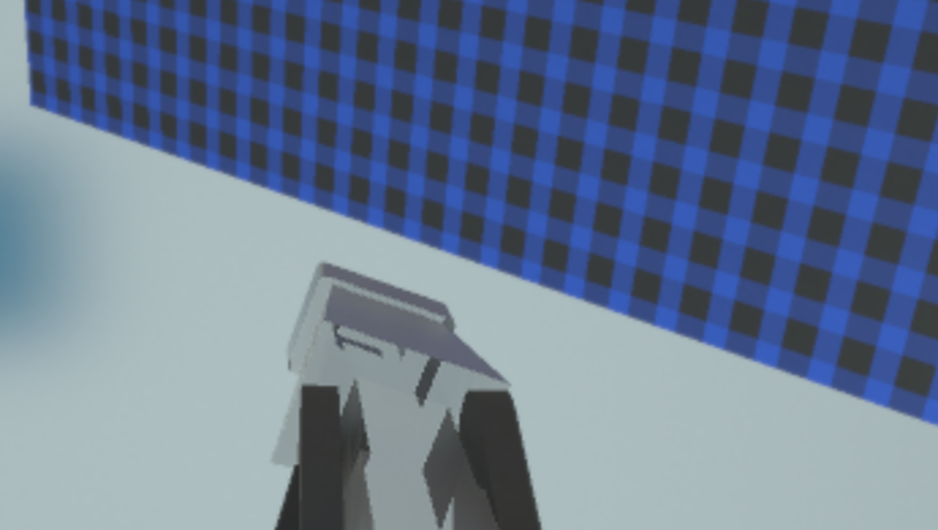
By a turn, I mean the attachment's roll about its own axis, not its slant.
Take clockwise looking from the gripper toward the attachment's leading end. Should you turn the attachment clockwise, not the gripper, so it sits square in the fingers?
No
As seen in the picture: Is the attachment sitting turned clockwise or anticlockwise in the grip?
Clockwise
